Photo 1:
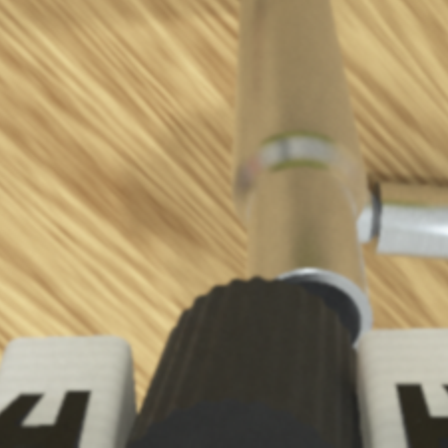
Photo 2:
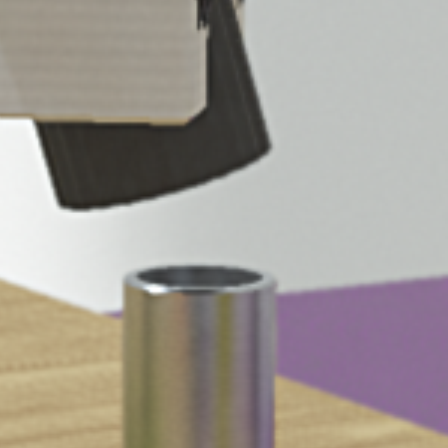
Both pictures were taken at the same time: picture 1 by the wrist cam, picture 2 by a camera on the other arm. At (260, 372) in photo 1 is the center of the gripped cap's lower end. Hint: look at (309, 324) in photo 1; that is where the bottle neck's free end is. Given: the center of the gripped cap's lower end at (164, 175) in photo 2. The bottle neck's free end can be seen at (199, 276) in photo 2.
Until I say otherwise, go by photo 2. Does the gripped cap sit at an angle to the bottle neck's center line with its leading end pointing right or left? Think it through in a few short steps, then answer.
Leading end at (164, 175)
10 mm back along its center line: (132, 61)
If it were straight, that would be at (165, 56)
The difference has a component of 33.2 px left
At about 12.1 px/mm, that's 33.2 / 12.1 = 2.7 mm
Its back end leans asin(2.7 / 10) = 16° that way, so its leading end points right
So: right
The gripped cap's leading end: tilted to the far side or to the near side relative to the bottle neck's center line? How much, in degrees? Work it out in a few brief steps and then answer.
If it were straight, the gripped cap would be seen about 82° from end-on
It's seen about 80° from end-on
Its back end leans 82 - 80 = 2° to the near side, so its leading end points to the far side
So: 2° to the far side
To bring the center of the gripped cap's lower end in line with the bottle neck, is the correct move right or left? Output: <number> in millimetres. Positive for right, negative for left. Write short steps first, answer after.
Leading end at (164, 175), bottle neck at (199, 276)
Gap along the axis ≈ 9.4 mm
Pushed straight on, it lands at (163, 286)
Its miss has a component of 35.7 px left
Scale that way ≈ 11.74 px/mm
Offset = 35.7 / 11.74 = 3.0 mm
So: 3.0
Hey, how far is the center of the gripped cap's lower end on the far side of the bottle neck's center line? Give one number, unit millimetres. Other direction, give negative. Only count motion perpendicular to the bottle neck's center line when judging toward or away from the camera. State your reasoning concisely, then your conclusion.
Photo 2: leading end at (164, 175), bottle neck at (199, 276)
Photo 1: leading end at (260, 372), bottle neck at (309, 324)
Let g be the gap along the axis, d the offset away from photo 2's camera, and s the offset to the right in photo 2
s ≈ -3.0 mm
In photo 2 it looks 8.4 mm out along the axis: 0.98 g + 0.18 d = 8.4
In photo 1 it looks -4.9 mm across the axis (right is positive): 1.0 d + 0.07 s = -4.9
Solving: g = 9.4 mm, d = -4.7 mm
So: -4.7
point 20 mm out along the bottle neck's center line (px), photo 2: (202, 44)
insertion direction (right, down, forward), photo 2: [-0.02, 0.99, 0.15]
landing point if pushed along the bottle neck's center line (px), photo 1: (260, 306)
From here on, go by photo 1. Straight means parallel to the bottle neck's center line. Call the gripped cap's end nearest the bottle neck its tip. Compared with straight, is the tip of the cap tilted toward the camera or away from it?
The tip is tilted 16° away from the camera.
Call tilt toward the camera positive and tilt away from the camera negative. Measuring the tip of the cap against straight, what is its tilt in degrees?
-16°
